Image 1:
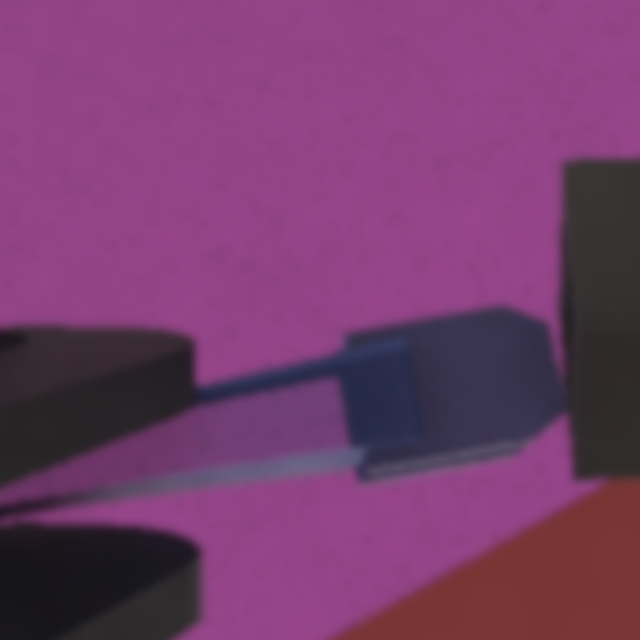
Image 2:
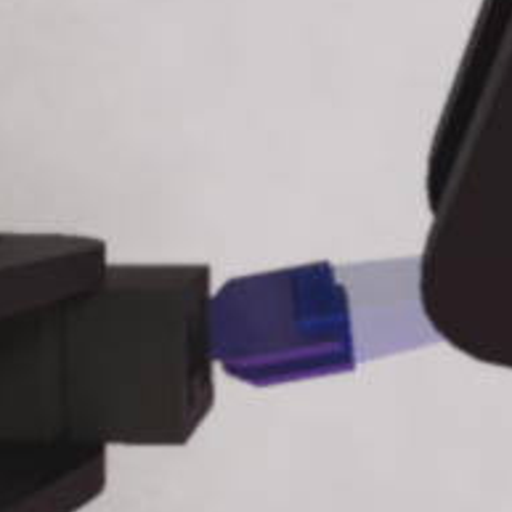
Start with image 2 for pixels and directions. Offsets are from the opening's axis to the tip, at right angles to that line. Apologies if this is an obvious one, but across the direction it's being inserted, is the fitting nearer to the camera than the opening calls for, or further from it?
further
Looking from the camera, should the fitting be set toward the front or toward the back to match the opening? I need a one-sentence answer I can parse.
It should be set toward the front.
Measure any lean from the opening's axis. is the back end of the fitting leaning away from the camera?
no
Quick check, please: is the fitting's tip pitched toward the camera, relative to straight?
No
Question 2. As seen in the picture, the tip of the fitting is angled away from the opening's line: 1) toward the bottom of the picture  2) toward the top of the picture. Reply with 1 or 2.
1
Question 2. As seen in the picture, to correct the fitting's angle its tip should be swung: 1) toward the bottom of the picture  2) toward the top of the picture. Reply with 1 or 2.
2
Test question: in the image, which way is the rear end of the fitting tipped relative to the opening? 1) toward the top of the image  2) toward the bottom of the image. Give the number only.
1
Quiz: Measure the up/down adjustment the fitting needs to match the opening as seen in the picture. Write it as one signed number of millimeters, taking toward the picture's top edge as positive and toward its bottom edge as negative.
-1.1 mm
